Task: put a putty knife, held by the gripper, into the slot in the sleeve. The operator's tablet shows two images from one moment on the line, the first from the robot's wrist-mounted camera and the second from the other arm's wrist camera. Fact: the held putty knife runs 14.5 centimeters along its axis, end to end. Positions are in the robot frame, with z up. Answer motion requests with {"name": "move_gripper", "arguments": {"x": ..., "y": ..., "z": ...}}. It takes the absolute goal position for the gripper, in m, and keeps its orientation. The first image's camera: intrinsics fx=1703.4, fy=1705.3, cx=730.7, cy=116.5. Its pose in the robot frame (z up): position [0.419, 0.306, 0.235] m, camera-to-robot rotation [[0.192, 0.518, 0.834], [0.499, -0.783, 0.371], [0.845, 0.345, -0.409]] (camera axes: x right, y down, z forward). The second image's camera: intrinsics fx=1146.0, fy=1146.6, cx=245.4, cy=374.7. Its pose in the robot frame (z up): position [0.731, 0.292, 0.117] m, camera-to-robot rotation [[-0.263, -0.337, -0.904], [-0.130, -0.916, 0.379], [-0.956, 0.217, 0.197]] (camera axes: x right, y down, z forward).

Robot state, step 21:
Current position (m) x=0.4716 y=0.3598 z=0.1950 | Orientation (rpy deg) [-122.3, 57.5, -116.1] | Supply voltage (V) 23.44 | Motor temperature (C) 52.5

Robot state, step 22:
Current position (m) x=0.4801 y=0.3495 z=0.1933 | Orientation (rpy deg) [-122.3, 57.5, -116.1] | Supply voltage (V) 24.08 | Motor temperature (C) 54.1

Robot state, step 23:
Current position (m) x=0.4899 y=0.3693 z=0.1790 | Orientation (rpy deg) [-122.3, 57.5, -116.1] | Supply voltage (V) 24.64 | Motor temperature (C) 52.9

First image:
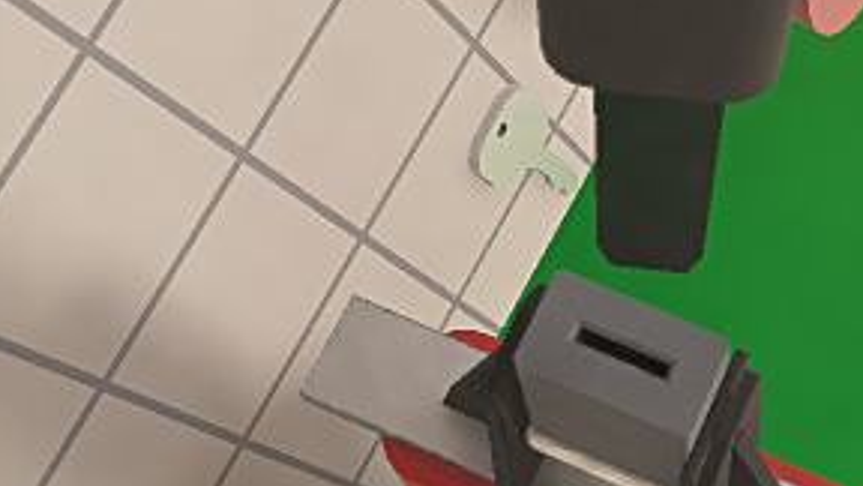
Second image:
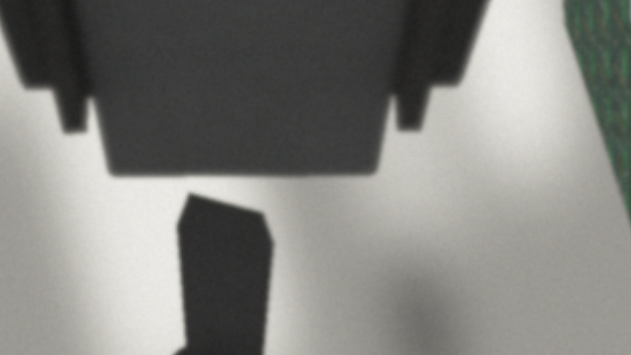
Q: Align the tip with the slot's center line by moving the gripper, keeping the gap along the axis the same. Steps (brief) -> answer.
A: Now at x=0.4899 y=0.3693 z=0.1790
Move by x=-0.0004 y=-0.0051 z=-0.0016
x: 0.4899 - 0.0004 = 0.4895
y: 0.3693 - 0.0051 = 0.3642
z: 0.1790 - 0.0016 = 0.1774
So: {"name": "move_gripper", "arguments": {"x": 0.4895, "y": 0.3642, "z": 0.1774}}
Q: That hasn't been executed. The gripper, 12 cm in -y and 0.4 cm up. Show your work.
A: Now at x=0.4899 y=0.3693 z=0.1790
Move by x=0.0000 y=-0.1200 z=0.0040
x: 0.4899 + 0.0000 = 0.4899
y: 0.3693 - 0.1200 = 0.2493
z: 0.1790 + 0.0040 = 0.1830
So: {"name": "move_gripper", "arguments": {"x": 0.4899, "y": 0.2493, "z": 0.1830}}
